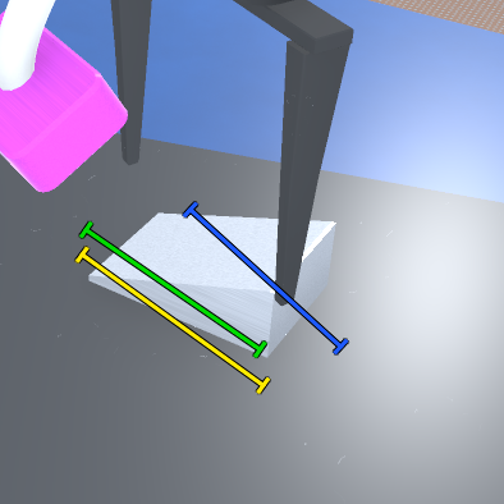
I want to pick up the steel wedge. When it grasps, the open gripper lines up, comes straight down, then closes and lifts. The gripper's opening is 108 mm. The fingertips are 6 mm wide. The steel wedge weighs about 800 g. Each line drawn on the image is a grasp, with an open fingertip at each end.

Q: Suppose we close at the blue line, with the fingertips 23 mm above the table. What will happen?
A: It slips out of the fingers as they lift.
